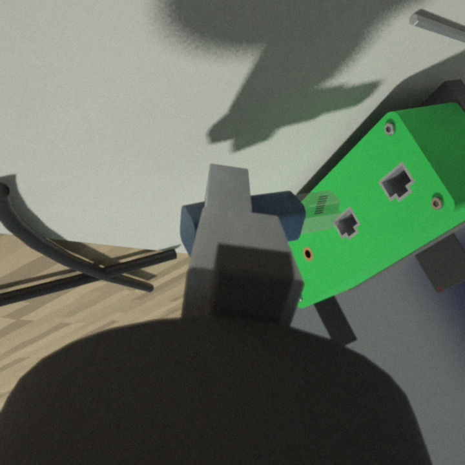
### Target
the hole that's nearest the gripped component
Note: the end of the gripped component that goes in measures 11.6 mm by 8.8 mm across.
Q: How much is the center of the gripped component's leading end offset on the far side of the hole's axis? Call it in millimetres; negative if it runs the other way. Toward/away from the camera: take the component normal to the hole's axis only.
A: +1.3
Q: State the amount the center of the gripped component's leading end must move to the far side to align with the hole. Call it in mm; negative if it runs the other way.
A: -1.3
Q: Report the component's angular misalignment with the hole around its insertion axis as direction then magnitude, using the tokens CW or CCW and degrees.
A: CCW 27
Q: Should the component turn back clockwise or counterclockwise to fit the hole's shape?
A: clockwise
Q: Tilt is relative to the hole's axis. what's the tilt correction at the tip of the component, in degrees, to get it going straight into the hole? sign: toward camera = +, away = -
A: -7°
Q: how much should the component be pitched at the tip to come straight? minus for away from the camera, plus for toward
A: -7°
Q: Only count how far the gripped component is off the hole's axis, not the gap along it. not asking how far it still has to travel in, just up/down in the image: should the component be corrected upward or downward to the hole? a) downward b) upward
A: b
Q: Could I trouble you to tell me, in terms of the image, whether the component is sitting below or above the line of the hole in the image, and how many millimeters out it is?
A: Below, 3.4 mm
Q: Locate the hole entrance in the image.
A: [395, 181]
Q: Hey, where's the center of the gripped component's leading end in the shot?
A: [331, 209]
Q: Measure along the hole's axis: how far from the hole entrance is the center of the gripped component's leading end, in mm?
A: 33.1 mm
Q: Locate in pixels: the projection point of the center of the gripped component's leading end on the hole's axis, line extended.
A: [331, 199]
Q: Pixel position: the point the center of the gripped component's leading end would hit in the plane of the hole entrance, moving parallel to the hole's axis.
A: [395, 191]
